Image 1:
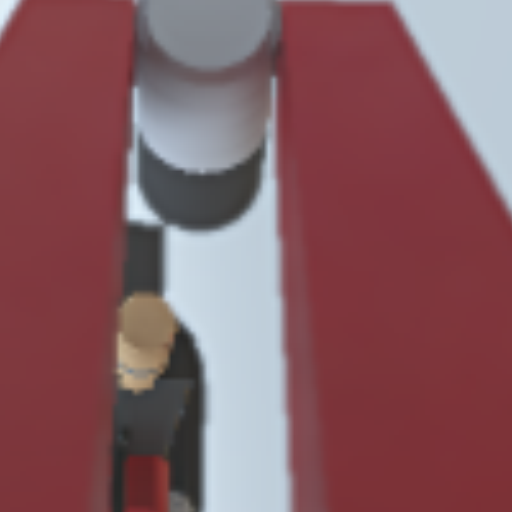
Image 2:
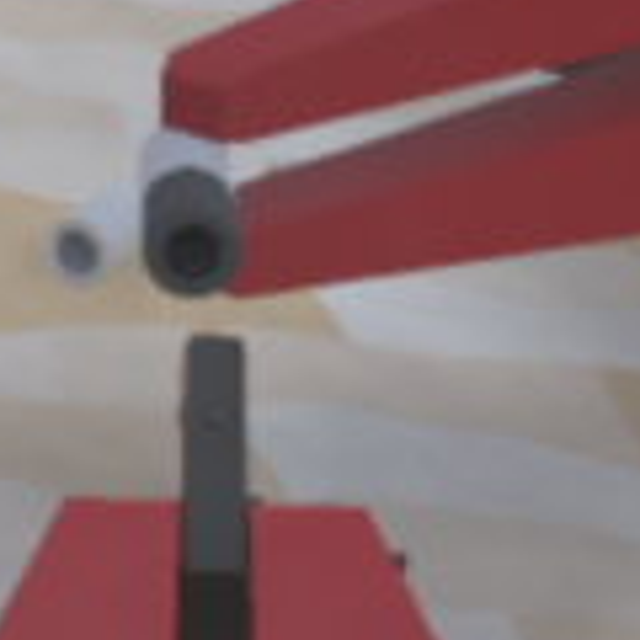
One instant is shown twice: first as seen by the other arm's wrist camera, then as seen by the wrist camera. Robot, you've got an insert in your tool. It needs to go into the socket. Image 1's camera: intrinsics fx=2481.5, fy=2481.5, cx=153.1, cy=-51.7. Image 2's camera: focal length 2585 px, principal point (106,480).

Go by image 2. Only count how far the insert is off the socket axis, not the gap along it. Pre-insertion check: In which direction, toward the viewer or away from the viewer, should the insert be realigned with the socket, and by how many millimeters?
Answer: Away from the viewer, 3.1 mm
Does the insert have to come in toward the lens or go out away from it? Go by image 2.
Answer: out
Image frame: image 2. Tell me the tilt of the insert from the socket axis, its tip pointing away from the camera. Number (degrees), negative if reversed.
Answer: 4
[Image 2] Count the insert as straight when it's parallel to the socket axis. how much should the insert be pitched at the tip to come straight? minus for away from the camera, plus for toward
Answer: +4°
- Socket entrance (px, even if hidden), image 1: (199,174)
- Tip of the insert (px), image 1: (146,322)
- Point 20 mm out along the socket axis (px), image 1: (193,278)
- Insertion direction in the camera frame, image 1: [0.00, -0.44, -0.90]
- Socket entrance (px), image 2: (192,253)
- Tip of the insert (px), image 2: (213,356)
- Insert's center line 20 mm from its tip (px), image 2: (212,460)
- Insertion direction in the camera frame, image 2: [0.00, -0.41, 0.91]
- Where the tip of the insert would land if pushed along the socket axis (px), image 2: (198,214)
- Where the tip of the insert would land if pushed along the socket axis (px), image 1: (147,177)
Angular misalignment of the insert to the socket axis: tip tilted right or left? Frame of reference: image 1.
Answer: Right
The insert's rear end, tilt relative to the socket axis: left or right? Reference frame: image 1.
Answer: Left
